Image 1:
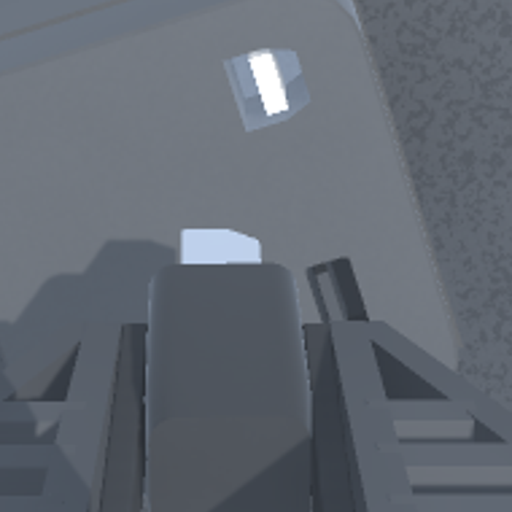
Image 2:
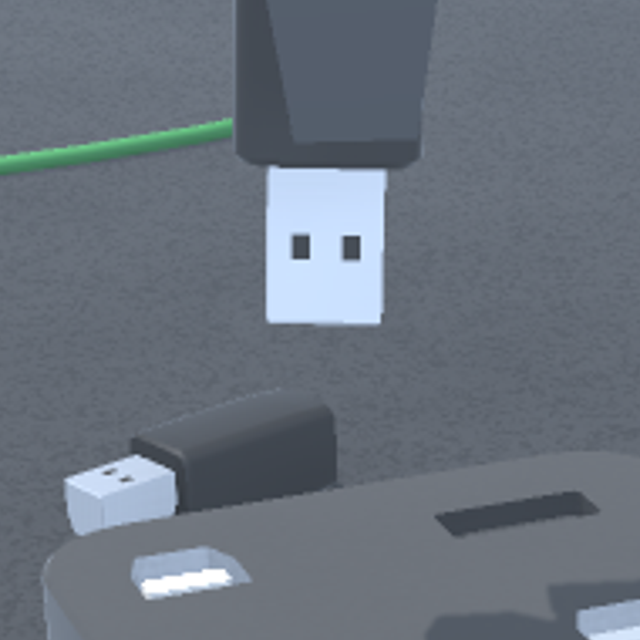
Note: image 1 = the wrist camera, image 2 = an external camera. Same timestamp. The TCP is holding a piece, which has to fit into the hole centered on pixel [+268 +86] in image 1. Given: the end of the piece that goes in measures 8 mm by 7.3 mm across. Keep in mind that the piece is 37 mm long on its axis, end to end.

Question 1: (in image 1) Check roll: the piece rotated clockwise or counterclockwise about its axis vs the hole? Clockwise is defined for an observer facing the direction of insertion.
clockwise

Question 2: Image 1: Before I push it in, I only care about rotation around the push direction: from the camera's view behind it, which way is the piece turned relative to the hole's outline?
Clockwise

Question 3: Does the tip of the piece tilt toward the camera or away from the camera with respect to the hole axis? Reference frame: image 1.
toward

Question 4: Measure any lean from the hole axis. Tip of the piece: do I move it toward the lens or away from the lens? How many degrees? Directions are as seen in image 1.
Away from the lens, 3°

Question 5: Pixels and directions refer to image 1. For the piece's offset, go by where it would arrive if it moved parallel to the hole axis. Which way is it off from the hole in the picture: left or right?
Left

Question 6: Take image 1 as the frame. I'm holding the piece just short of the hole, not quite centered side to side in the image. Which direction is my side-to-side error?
Leftward.

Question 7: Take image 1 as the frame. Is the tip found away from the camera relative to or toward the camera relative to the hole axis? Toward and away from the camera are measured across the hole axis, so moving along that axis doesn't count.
away

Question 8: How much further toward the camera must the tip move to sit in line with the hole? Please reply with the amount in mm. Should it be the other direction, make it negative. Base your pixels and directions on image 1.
11
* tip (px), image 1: (220, 266)
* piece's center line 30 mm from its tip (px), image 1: (227, 434)
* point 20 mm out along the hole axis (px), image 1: (274, 147)
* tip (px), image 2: (322, 308)
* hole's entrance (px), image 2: (185, 571)
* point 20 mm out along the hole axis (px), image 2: (168, 321)
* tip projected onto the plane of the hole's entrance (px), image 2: (334, 593)
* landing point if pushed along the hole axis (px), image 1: (220, 185)

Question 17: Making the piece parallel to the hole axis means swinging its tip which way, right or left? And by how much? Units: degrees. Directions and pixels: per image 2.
right, 3°
